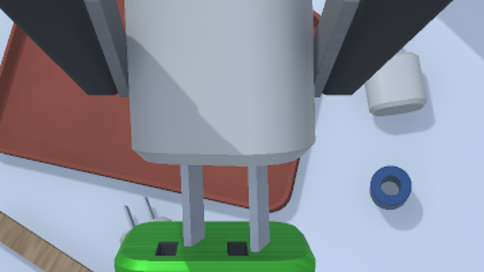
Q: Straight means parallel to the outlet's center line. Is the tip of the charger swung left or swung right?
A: It's swung right.

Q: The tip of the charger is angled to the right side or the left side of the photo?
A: It is angled to the right side.

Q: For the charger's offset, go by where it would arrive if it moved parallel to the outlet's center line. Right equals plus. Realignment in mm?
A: -4 mm
